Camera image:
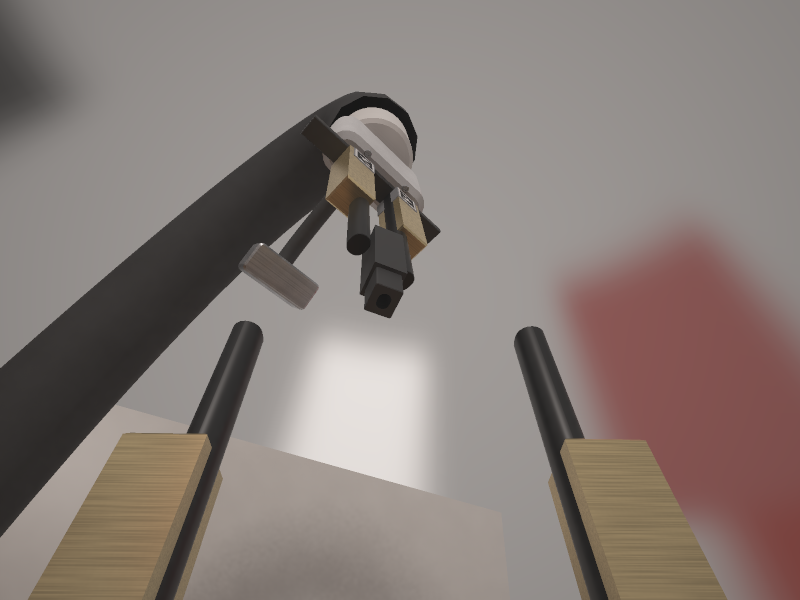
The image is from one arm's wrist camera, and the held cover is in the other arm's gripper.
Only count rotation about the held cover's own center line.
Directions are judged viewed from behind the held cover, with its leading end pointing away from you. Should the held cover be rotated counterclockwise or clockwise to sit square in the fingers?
counterclockwise

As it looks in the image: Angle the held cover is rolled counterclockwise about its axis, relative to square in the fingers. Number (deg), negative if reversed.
20

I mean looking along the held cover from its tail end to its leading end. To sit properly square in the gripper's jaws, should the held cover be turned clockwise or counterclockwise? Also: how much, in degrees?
counterclockwise, 20°
